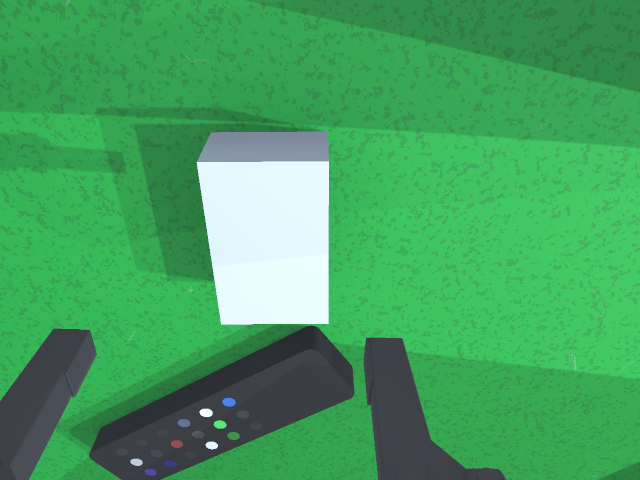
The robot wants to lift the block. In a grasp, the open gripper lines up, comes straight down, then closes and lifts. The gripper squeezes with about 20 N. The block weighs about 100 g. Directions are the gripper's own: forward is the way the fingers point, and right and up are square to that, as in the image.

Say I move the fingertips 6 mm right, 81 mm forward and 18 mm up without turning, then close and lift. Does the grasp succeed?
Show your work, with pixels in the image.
Open fingertips: (179, 158) and (368, 164)
Their height above the table: 18 mm
Way in: clear.
The fingers overlap it by 11 mm from their tips.
Width at the pads: 47 mm
Once gripped, the pads press on it head-on.
Weight: about 100 g
Center of mass: (272, 232), 35 mm horizontally from the middle of where it's gripped
The pads can hold that.
Answer: Yes
